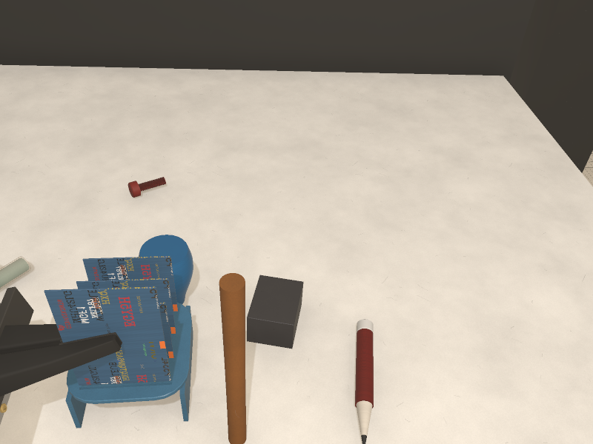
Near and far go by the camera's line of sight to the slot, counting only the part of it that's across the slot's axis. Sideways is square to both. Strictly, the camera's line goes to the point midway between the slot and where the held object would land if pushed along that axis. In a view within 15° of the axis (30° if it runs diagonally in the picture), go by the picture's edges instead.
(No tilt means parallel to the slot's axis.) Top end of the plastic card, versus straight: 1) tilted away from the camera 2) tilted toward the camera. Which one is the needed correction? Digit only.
1
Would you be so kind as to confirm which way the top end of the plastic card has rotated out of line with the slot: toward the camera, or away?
Toward
